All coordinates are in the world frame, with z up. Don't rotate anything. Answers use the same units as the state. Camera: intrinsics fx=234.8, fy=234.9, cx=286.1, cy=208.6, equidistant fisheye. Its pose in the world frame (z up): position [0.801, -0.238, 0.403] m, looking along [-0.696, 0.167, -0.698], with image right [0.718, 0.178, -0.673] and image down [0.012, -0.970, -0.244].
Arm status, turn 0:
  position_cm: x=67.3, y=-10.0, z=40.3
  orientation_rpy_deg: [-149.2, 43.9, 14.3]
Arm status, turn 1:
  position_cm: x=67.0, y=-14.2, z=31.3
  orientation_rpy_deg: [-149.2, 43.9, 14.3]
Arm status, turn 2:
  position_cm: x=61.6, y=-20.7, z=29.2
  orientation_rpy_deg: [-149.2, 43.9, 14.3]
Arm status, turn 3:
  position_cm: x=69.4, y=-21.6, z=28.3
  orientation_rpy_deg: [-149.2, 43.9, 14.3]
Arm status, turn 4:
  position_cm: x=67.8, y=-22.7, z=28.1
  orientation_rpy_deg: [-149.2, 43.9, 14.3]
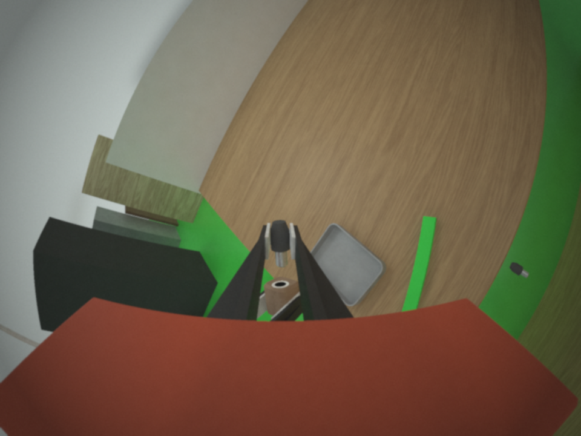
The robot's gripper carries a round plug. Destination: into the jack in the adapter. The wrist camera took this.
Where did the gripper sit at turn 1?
x=67.0, y=-14.2, z=31.3

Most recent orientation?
[-149.2, 43.9, 14.3]

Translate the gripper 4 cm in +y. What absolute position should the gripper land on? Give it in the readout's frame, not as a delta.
x=67.8, y=-18.7, z=28.1
